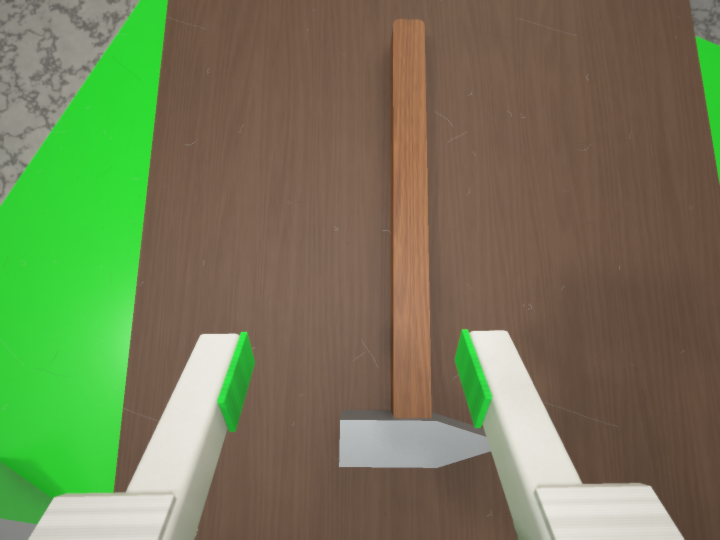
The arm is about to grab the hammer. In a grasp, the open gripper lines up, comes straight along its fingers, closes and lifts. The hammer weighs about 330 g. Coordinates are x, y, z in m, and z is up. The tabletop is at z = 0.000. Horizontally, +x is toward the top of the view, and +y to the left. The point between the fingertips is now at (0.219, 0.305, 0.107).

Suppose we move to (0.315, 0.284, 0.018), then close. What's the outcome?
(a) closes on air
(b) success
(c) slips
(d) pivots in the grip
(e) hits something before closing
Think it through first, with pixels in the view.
Open fingertips: (338, 173) and (442, 172)
Their height above the table: 0.018 m
Way in: clear.
The fingers overlap it by 0.005 m from their tips.
Width at the pads: 0.020 m
Once gripped, the pads press on it about 5° from head-on.
Weight: about 330 g
Center of mass: (406, 397)
That's more twist than the pads can resist.
Answer: d

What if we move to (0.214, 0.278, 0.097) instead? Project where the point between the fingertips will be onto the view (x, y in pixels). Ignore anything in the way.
(437, 357)

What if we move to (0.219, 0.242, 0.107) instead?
(565, 345)

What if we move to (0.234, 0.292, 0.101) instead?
(395, 297)

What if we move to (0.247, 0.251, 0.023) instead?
(453, 286)
